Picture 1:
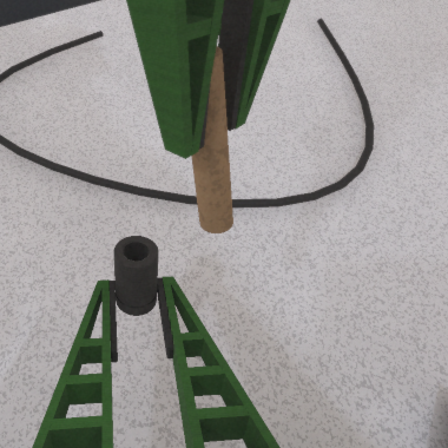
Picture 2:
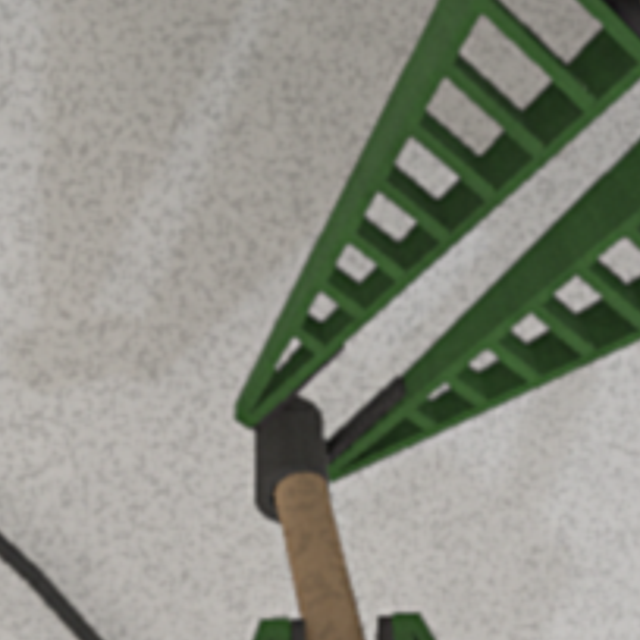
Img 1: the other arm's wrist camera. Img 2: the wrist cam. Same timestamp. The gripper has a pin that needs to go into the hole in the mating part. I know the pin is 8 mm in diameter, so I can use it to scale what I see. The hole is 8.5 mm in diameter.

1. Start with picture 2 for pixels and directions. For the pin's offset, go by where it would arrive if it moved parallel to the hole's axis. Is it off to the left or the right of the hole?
right

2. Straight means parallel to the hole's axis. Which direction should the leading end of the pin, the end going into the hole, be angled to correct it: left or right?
right

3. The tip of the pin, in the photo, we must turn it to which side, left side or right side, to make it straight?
right

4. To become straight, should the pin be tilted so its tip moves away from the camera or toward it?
It should be tilted so its tip moves away from the camera.

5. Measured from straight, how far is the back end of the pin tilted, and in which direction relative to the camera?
6.7°, away from the camera

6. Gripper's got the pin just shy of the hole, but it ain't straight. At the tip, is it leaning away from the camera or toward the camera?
Toward

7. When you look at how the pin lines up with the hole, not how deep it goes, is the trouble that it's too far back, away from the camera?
No
